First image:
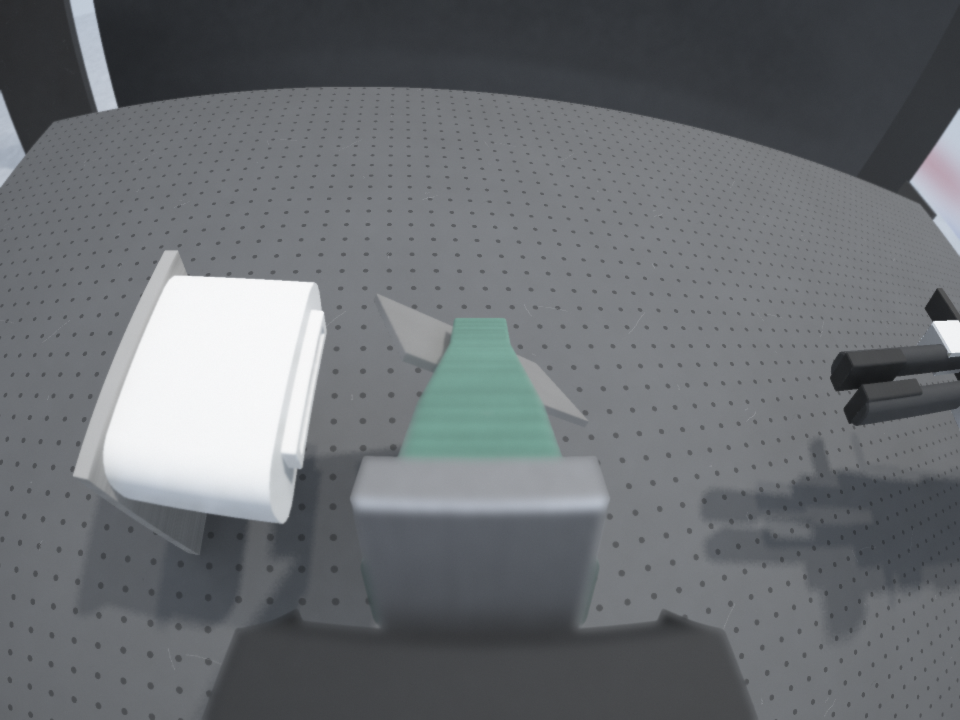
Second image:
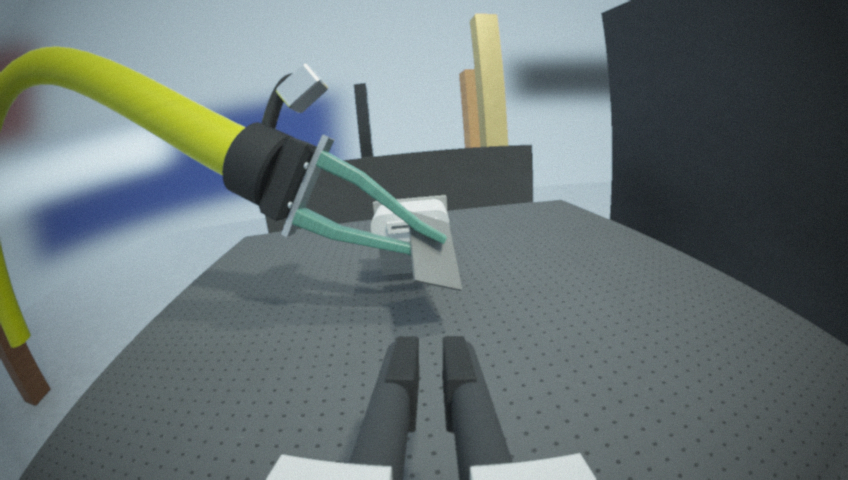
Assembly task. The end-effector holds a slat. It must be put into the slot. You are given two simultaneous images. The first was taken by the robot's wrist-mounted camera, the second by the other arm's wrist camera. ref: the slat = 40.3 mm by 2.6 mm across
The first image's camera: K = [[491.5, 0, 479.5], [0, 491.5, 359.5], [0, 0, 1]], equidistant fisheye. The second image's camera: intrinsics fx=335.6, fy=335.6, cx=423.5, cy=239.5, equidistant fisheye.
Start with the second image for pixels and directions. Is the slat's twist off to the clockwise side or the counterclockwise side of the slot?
clockwise
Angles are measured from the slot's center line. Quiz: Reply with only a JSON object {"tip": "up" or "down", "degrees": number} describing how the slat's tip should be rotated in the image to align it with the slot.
{"tip": "down", "degrees": 30}
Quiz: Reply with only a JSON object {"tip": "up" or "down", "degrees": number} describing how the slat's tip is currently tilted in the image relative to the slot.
{"tip": "up", "degrees": 30}
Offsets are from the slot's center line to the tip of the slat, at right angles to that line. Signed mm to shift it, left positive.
14.2 mm
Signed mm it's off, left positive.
-14.2 mm
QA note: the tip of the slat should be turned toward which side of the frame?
Right
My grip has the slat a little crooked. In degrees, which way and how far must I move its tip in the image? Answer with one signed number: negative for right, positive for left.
-5°
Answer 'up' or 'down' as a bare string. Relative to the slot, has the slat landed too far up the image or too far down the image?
up
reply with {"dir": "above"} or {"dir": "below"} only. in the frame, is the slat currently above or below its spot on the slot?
{"dir": "above"}
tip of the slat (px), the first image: [387, 323]
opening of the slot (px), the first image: [312, 386]
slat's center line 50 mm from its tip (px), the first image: [514, 374]
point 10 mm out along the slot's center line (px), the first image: [344, 388]
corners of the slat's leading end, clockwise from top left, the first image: [376, 293], [406, 352], [401, 360], [373, 300]
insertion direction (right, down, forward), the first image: [-0.99, -0.08, -0.13]
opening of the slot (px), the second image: [412, 226]
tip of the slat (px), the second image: [428, 217]
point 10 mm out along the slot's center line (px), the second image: [412, 229]
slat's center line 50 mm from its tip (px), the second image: [435, 261]
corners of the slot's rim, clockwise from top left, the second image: [390, 226], [434, 222], [434, 226], [391, 230]
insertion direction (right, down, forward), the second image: [-0.02, -0.31, 0.95]
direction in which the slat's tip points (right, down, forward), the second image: [-0.10, -0.74, 0.66]
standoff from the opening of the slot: 0.0213 m
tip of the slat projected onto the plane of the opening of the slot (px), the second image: [427, 211]
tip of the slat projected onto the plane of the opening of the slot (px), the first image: [315, 317]
